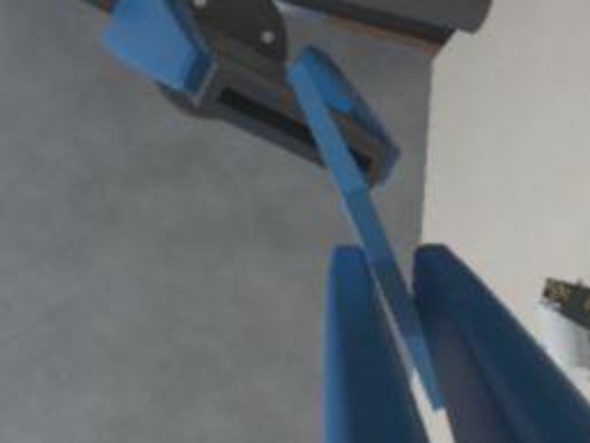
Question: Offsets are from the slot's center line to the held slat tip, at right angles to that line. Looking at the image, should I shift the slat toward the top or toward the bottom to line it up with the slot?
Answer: Shift it toward the top of the image.
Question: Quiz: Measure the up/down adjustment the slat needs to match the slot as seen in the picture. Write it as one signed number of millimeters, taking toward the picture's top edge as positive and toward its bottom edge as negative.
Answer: +2.8 mm
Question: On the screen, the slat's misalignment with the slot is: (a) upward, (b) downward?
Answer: (b) downward
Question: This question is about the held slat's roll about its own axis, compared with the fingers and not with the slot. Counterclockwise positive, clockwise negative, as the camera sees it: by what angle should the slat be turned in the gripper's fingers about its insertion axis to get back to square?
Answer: -23°
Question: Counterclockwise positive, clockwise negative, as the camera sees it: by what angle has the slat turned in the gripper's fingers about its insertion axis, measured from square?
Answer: 23°
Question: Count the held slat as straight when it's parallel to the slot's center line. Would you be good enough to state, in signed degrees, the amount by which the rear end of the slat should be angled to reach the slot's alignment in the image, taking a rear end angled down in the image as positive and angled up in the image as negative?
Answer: -2°
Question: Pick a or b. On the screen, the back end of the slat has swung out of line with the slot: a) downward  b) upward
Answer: a
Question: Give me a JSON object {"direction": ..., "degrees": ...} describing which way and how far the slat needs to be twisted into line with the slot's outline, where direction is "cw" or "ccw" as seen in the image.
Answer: {"direction": "ccw", "degrees": 38}
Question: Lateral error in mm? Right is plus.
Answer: 6.5 mm
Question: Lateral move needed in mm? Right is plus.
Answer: -6.5 mm
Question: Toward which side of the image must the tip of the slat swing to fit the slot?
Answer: Left
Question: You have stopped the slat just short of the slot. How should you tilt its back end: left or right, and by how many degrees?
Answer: Right, 9°
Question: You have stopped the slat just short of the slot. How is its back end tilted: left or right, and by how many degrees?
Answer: Left, 9°
